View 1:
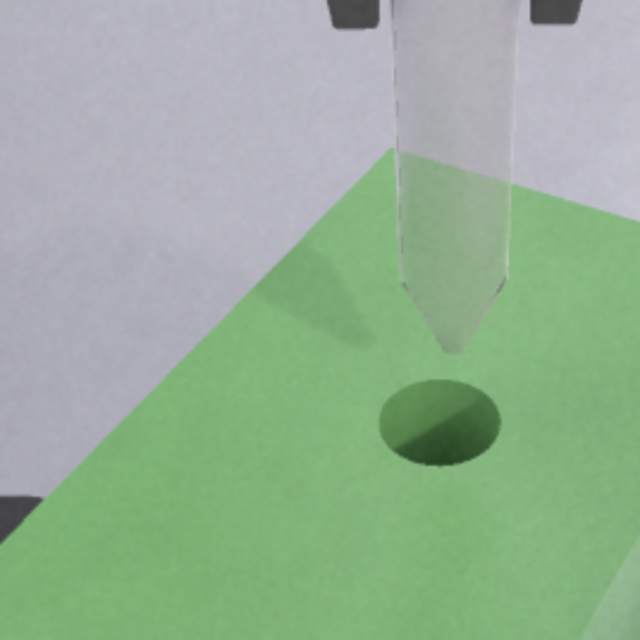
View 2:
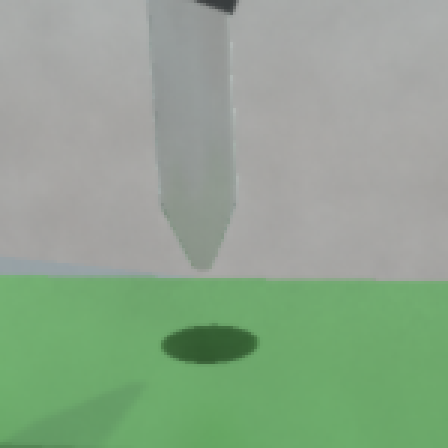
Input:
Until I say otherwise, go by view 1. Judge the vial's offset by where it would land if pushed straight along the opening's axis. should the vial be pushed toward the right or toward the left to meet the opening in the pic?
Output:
toward the left
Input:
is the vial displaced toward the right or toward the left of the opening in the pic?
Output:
toward the right
